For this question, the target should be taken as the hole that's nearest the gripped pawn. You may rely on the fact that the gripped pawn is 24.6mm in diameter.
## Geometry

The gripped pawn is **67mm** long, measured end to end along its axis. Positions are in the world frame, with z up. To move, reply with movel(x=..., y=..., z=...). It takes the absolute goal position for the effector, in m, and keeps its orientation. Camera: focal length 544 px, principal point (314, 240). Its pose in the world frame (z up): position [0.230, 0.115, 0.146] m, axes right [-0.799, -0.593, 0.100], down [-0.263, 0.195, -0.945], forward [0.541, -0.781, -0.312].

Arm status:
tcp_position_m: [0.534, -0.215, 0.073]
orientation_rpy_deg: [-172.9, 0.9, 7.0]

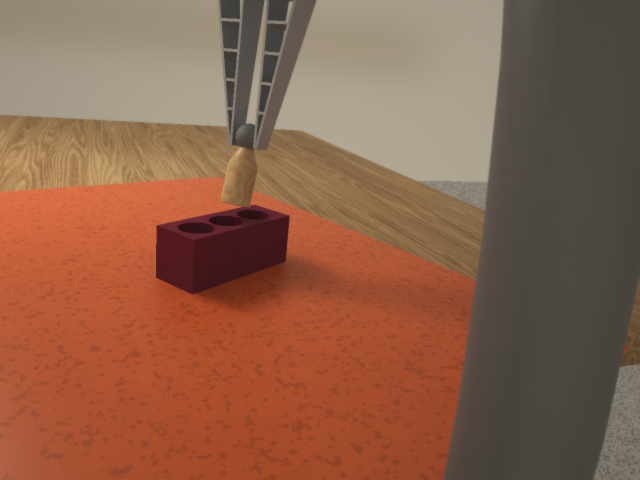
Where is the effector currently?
[0.534, -0.215, 0.073]
